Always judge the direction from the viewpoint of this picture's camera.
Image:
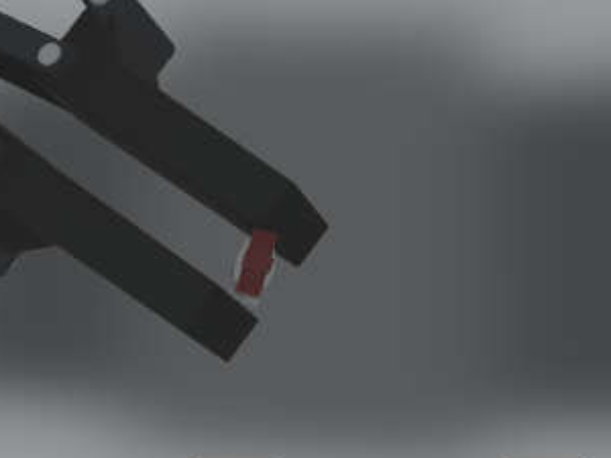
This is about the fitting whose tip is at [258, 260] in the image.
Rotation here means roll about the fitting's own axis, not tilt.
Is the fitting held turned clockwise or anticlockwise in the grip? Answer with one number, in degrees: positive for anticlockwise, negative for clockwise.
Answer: +19
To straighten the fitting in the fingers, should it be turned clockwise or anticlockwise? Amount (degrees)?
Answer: clockwise, 19°
